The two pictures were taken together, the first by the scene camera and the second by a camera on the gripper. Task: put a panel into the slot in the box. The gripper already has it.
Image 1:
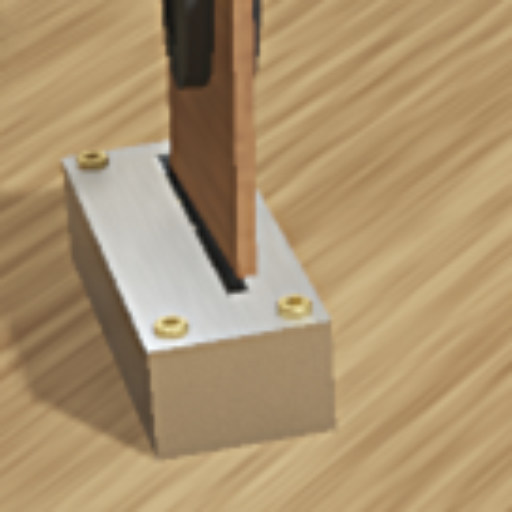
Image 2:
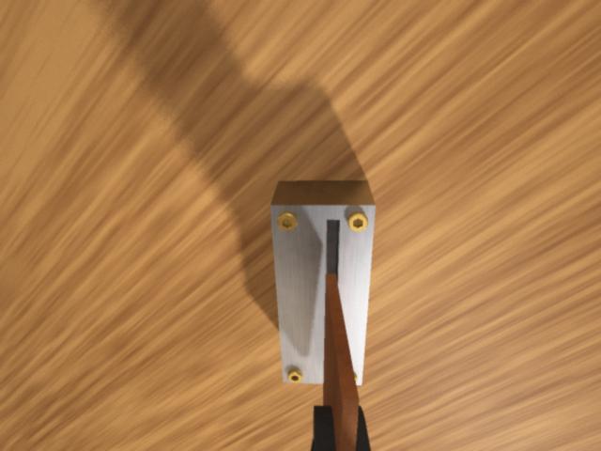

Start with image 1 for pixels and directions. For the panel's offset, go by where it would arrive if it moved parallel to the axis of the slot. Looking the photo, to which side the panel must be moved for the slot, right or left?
Left

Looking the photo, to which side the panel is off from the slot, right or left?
Right

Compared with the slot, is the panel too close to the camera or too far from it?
Too close

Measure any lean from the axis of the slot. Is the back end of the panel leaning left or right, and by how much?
Right, 2°

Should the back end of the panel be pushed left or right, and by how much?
Left, 2°

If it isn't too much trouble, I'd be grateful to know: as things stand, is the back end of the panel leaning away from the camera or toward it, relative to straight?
Away

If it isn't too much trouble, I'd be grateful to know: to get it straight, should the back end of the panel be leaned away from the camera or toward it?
Toward

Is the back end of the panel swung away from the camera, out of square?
Yes
